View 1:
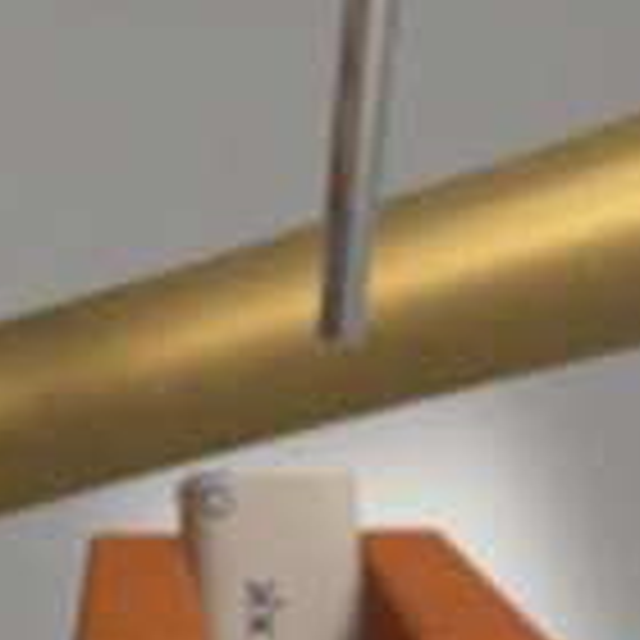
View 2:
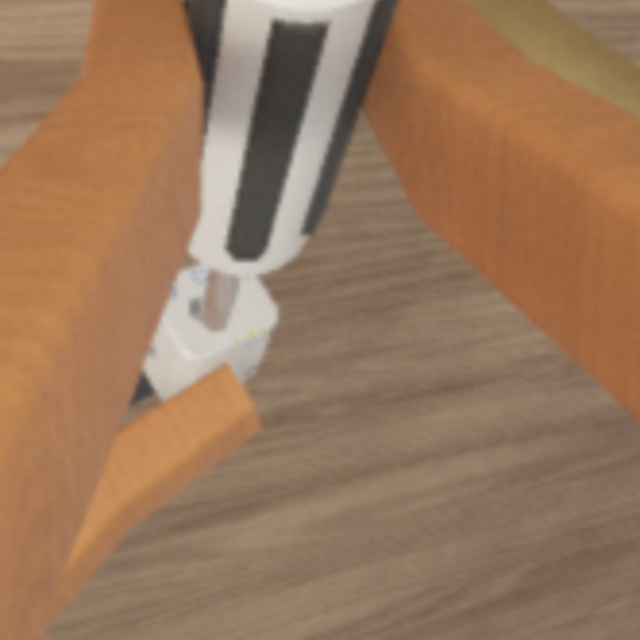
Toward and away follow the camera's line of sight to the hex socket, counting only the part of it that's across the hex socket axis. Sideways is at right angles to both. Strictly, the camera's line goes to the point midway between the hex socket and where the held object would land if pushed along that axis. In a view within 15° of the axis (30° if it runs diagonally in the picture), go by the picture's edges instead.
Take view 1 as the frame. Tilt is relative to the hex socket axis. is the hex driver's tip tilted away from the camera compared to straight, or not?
yes
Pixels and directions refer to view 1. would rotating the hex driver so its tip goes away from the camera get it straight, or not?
no
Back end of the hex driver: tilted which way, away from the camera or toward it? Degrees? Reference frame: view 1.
Toward the camera, 9°
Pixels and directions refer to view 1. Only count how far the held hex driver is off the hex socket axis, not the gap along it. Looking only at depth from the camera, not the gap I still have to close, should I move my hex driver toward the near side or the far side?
Toward the far side.
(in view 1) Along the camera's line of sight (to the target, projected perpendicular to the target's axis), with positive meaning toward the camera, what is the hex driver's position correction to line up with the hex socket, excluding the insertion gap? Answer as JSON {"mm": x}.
{"mm": -2.4}
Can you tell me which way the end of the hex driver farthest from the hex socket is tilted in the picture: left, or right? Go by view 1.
Right
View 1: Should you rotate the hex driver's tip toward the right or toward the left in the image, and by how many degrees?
Toward the right, 7°
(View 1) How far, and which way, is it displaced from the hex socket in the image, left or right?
5.9 mm right
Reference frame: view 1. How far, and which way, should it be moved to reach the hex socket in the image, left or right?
5.9 mm left
